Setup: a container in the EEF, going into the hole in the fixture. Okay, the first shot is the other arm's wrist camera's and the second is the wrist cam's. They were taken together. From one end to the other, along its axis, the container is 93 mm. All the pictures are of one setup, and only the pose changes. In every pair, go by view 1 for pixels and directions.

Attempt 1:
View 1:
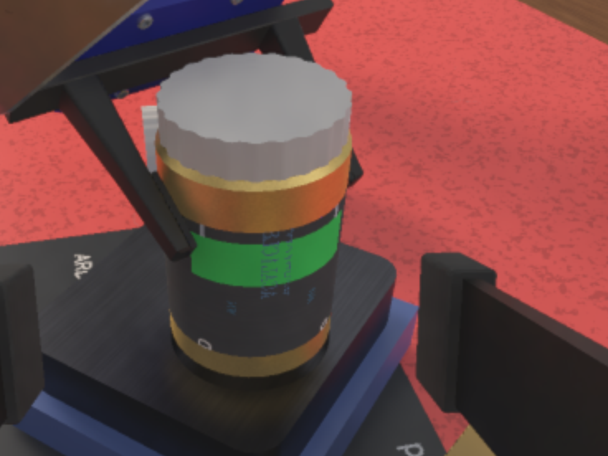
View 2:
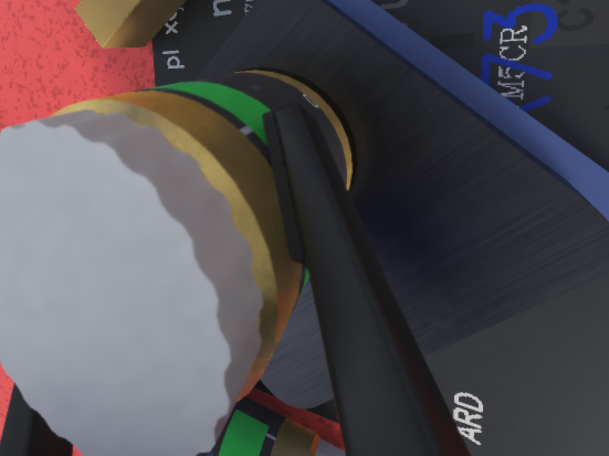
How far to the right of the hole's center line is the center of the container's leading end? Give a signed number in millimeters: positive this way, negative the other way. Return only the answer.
0

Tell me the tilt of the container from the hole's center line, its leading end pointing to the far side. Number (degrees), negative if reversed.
0.1
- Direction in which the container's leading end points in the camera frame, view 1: [0.01, 0.72, 0.69]
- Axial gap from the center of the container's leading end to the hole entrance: 5 mm

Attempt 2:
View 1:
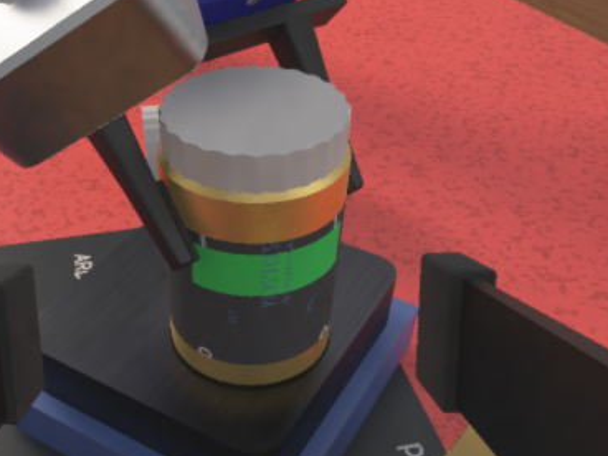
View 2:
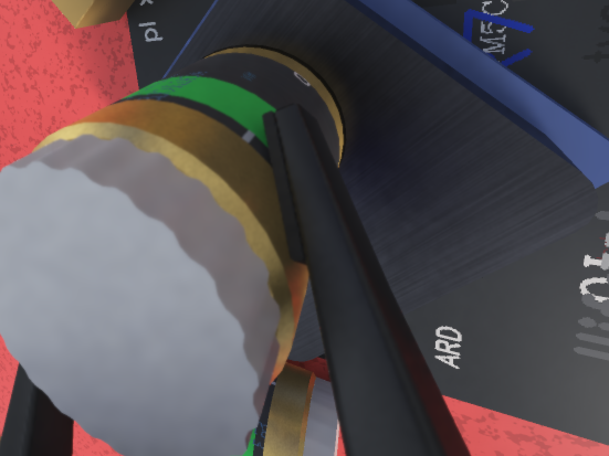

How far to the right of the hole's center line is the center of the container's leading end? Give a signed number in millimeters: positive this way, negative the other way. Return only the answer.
0

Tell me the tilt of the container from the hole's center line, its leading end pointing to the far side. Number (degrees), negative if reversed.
-0.2
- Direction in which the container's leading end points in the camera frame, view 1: [0.01, 0.72, 0.69]
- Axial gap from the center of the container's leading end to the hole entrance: 1 mm
